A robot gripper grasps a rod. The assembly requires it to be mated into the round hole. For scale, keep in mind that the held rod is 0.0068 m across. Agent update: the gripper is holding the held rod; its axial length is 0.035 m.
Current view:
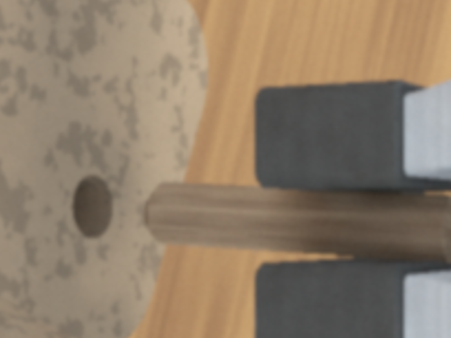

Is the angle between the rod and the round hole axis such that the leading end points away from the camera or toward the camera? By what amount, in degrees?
toward, 4 deg
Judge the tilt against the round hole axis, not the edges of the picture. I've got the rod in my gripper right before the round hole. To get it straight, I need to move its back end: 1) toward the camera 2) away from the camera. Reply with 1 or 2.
1
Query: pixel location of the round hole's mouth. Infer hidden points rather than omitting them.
[93, 206]
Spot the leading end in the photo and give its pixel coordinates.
[155, 212]
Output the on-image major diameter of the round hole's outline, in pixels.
65 px
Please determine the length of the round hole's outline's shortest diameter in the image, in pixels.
40 px
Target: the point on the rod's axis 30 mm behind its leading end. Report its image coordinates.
[415, 227]
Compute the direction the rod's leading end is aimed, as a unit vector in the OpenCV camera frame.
[-0.94, -0.05, 0.34]
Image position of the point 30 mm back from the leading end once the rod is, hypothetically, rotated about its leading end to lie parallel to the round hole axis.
[408, 211]
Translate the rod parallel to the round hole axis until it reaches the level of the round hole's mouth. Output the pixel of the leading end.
[91, 212]
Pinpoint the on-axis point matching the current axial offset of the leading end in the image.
[156, 206]
